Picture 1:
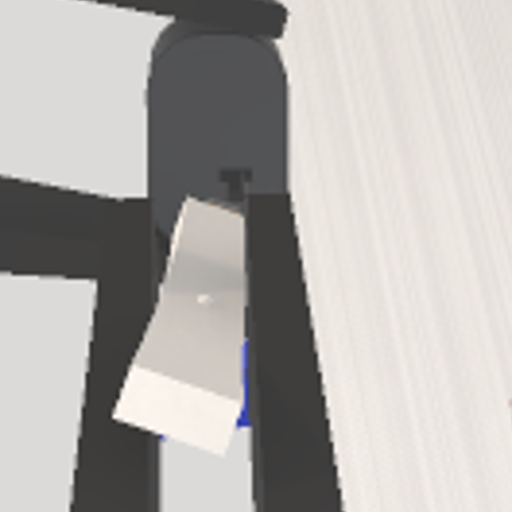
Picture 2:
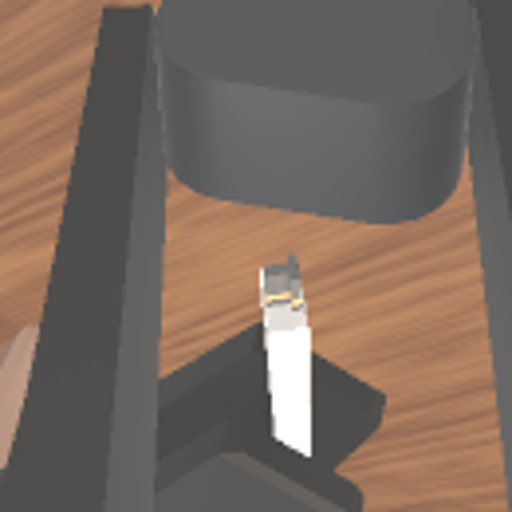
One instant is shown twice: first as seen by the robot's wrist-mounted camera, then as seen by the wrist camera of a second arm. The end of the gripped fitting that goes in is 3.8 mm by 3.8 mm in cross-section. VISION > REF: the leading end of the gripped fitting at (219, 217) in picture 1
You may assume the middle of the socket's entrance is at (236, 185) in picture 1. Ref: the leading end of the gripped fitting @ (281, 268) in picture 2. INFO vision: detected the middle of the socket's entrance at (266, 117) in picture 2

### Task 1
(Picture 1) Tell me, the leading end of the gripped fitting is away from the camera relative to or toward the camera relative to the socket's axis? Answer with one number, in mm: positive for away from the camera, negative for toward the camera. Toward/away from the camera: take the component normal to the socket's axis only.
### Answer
-2.3
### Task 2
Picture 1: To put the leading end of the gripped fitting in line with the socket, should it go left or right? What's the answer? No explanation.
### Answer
Right
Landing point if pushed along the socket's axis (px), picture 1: (216, 170)
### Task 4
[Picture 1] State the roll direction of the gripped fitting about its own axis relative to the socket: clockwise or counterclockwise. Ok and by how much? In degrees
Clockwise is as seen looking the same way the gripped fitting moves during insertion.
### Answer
Can't tell exactly from this view: somewhere between 41 degrees clockwise and 9 degrees clockwise. A closer look or another angle would help.
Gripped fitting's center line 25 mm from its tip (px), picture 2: (291, 425)
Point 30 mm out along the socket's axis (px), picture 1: (245, 265)
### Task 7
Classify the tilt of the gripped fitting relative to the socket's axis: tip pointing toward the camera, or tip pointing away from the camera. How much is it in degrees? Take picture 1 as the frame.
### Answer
Away, 4 degrees
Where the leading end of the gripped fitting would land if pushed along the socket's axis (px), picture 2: (280, 139)
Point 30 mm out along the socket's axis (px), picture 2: (268, 307)
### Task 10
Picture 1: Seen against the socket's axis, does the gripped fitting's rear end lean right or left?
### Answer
Left
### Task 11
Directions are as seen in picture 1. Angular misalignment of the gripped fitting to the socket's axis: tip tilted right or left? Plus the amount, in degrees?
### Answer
Right, 4 degrees
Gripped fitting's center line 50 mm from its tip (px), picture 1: (185, 375)
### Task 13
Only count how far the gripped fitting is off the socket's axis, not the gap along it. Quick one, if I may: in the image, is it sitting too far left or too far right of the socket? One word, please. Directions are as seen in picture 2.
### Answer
right
